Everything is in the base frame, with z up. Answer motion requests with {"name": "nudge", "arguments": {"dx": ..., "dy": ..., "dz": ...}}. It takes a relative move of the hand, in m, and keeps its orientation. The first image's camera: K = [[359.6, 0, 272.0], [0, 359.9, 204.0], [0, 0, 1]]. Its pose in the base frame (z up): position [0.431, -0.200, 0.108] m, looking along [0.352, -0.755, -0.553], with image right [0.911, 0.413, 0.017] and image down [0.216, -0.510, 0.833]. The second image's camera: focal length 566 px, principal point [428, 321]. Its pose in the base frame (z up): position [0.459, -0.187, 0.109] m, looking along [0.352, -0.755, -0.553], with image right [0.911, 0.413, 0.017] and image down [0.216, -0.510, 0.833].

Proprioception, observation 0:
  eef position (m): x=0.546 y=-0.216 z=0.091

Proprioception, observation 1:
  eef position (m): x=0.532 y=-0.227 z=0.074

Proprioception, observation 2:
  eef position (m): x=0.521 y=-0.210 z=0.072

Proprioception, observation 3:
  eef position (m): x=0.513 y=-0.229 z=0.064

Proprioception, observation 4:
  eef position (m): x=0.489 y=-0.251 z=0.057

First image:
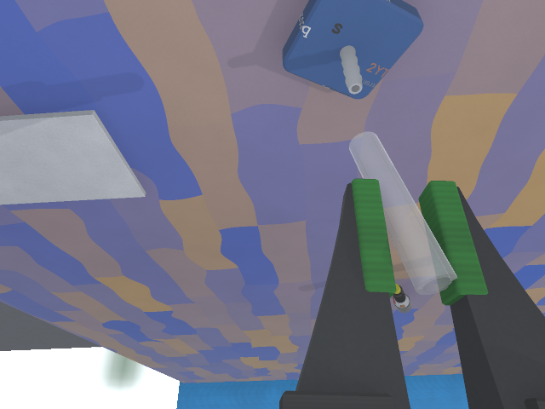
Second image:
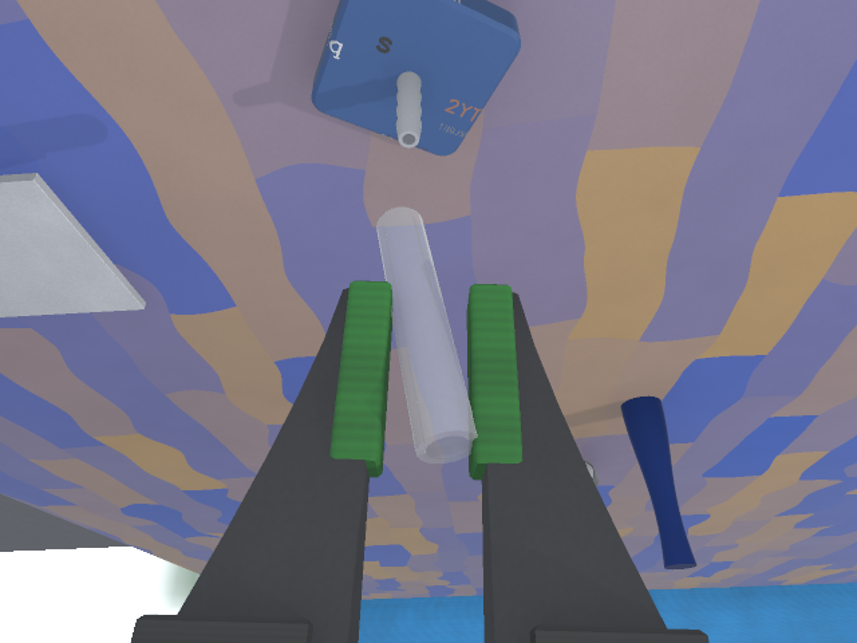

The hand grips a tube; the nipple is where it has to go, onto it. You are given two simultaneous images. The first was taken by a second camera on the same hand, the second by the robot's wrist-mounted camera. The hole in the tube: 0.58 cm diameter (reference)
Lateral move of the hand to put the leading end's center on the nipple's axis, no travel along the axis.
{"name": "nudge", "arguments": {"dx": 0.002, "dy": 0.000, "dz": 0.000}}
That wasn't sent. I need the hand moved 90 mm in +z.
{"name": "nudge", "arguments": {"dx": 0.000, "dy": 0.000, "dz": 0.090}}
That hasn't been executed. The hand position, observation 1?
x=0.532 y=-0.227 z=0.074
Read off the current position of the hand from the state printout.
x=0.489 y=-0.251 z=0.057
